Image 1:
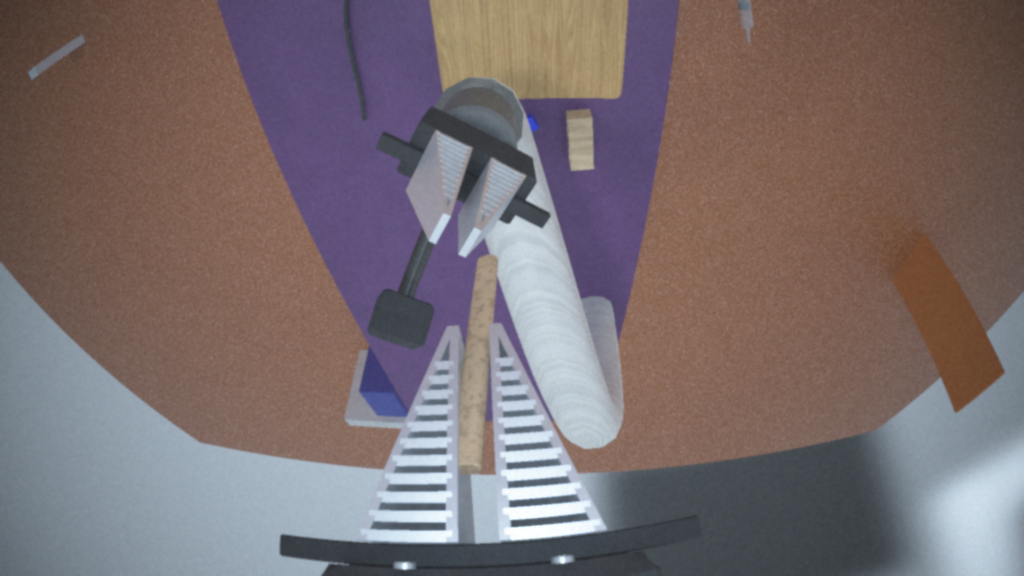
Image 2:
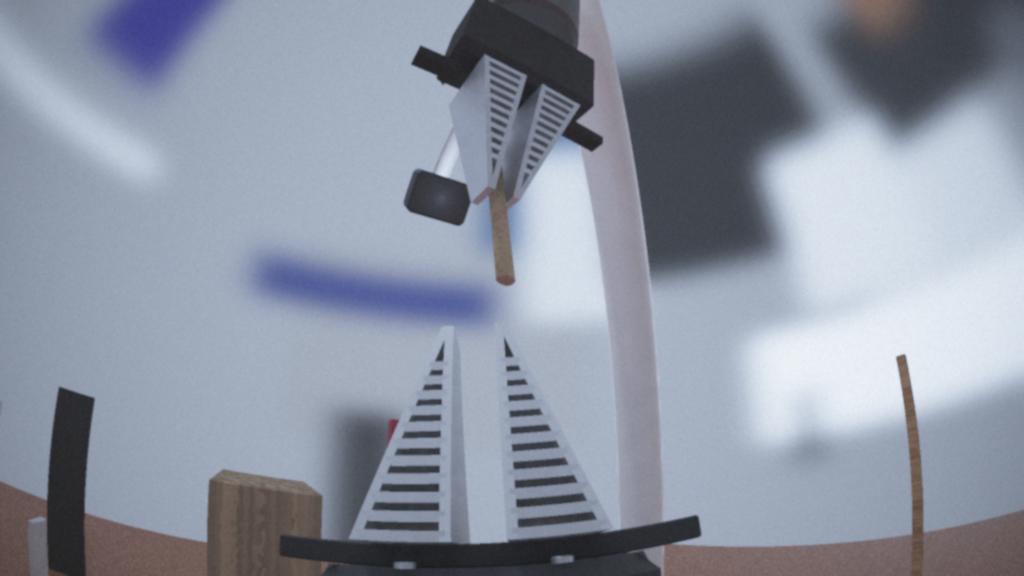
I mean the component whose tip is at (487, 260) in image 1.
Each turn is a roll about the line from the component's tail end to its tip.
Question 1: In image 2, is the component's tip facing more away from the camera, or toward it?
Toward

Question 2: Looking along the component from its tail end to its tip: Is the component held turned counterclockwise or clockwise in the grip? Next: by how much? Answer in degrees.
Counterclockwise, 17 degrees

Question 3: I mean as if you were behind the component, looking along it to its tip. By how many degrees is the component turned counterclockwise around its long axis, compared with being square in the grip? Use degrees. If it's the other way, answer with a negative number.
+17
